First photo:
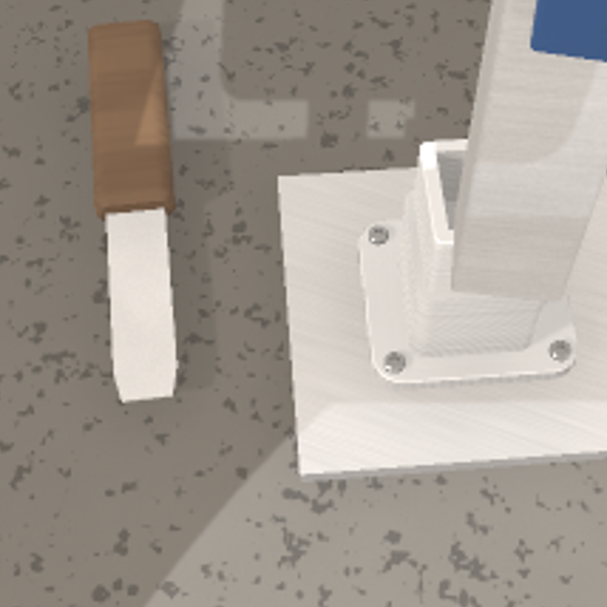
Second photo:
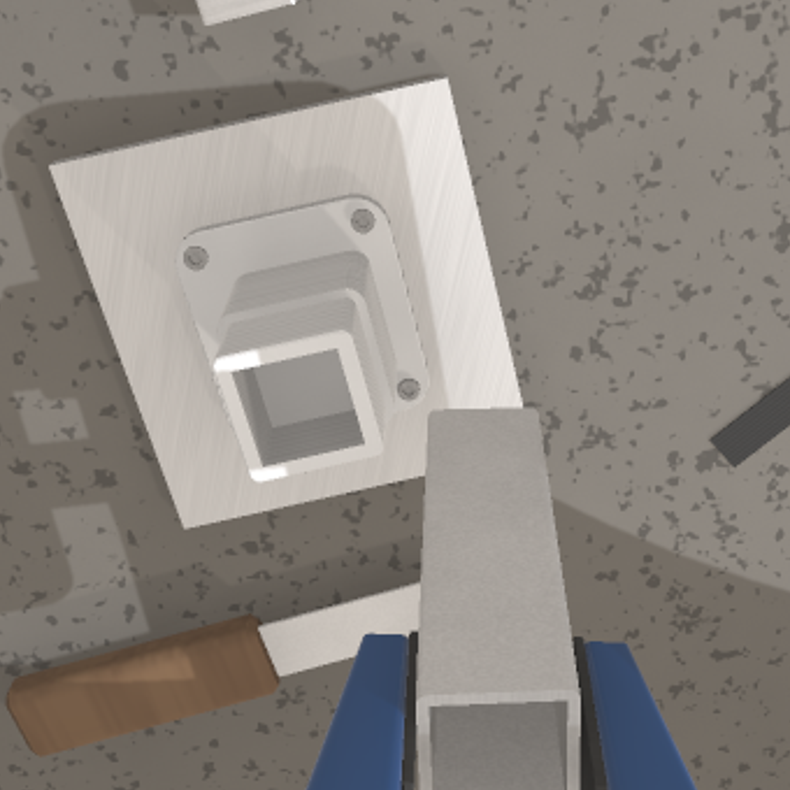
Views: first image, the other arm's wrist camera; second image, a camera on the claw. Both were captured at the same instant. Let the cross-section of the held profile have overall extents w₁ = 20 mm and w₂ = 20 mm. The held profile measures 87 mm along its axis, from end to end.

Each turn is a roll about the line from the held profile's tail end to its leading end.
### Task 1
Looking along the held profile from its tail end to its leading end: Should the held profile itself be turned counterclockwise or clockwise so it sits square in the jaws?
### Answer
Clockwise
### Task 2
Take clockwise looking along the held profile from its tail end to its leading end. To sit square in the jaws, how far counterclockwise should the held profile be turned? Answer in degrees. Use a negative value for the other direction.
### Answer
-5
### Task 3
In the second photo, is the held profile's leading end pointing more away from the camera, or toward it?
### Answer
Away
